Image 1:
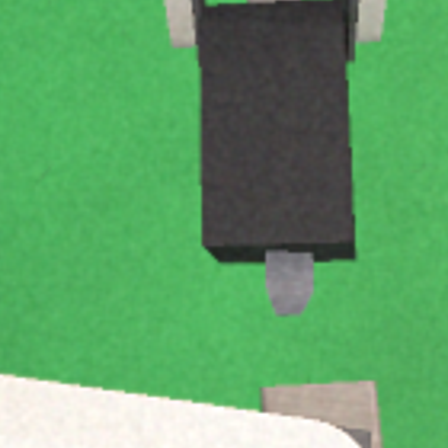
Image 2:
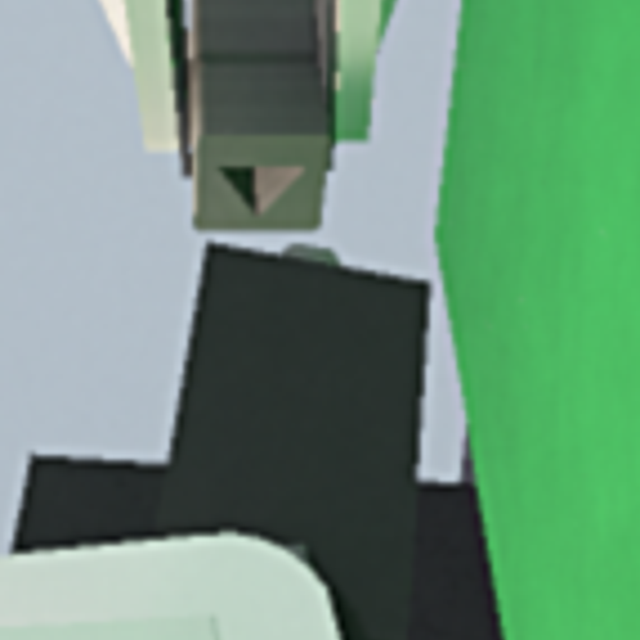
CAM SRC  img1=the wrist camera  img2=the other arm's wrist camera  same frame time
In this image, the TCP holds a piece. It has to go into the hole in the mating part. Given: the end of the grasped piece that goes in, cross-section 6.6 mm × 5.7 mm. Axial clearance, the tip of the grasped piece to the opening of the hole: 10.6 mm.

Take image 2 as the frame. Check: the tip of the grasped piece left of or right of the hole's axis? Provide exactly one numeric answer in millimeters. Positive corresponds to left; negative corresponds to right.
-4
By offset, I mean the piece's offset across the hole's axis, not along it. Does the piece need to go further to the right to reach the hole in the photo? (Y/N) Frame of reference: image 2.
N
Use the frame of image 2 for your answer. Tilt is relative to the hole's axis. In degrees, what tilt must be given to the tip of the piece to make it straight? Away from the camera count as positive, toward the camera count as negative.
+2°
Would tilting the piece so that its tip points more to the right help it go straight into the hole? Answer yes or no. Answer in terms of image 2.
no
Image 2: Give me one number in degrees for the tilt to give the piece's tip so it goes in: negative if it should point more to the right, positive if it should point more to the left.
+10°
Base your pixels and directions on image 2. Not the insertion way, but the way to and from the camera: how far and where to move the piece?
3 mm farther from the camera
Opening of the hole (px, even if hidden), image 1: (316,394)
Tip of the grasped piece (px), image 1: (284,315)
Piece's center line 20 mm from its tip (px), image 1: (279,157)
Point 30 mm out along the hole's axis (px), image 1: (295,157)
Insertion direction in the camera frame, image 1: [0.04, 0.89, -0.45]
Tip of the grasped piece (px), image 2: (311,252)
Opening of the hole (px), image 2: (260,184)
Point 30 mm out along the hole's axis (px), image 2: (278,466)
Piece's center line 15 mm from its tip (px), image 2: (292,400)
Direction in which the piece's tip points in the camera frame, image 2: [0.16, -0.73, 0.66]
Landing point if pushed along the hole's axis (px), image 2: (303,162)
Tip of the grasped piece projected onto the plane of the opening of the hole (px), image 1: (291,401)
